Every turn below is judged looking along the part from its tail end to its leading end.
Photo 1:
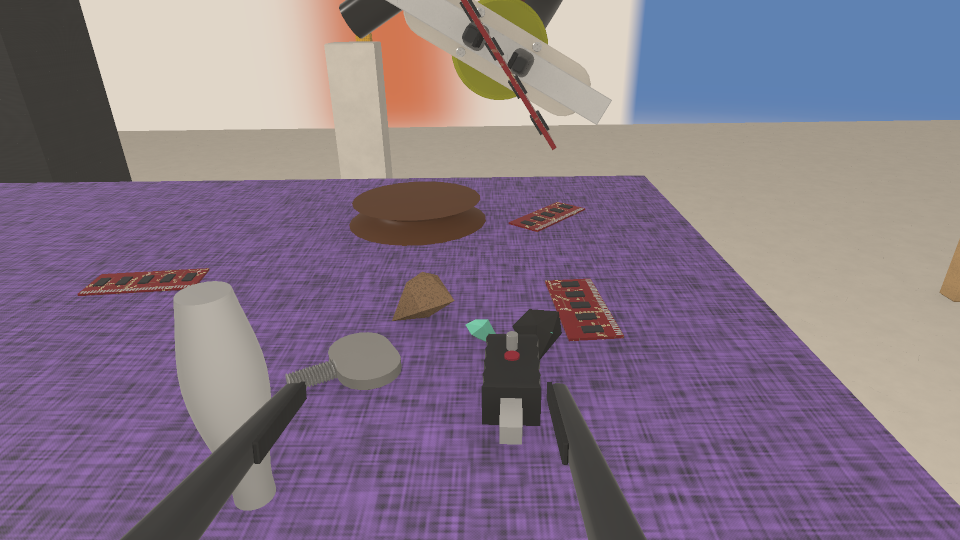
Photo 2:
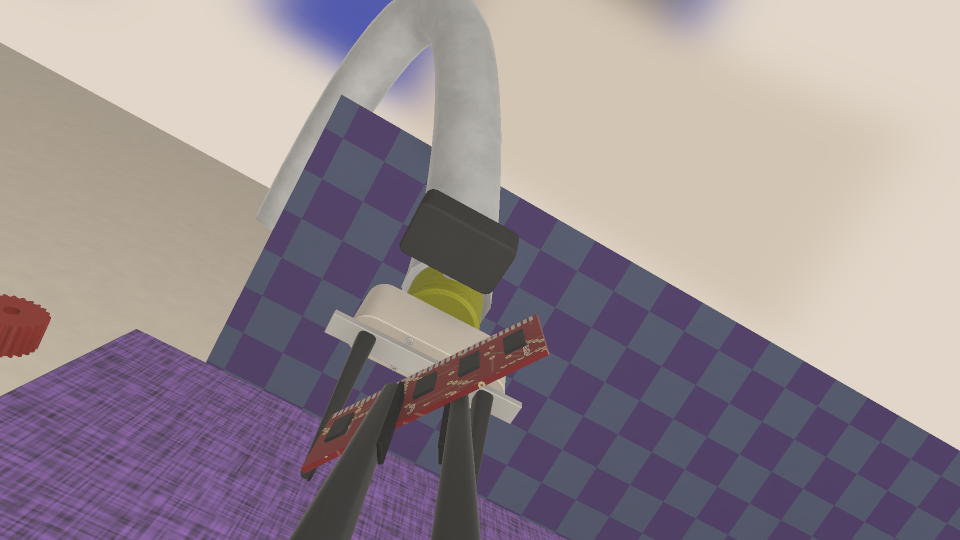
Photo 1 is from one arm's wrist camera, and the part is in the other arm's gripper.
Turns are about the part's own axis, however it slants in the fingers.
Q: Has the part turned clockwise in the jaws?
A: No
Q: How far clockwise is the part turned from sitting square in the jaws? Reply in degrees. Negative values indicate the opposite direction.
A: -27.5
